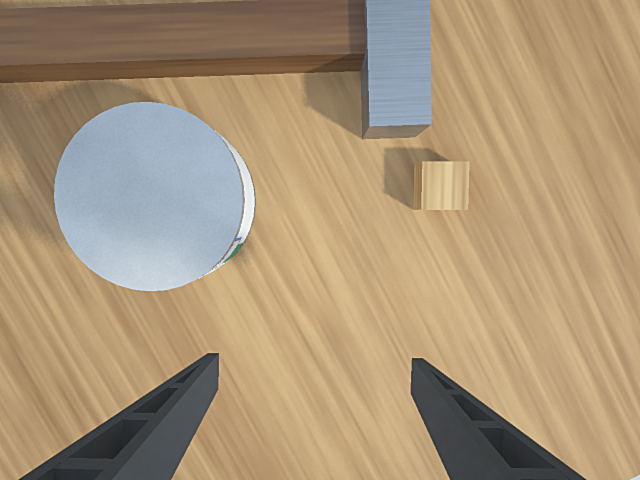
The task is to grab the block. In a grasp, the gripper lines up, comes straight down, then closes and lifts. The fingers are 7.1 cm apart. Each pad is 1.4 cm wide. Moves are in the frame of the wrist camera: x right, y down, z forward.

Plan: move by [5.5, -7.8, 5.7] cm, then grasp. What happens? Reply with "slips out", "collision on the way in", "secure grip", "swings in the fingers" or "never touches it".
secure grip

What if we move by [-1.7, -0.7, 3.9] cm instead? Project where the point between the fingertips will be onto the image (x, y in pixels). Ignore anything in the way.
[279, 329]

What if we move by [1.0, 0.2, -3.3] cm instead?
[349, 422]

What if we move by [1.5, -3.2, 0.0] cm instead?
[354, 287]
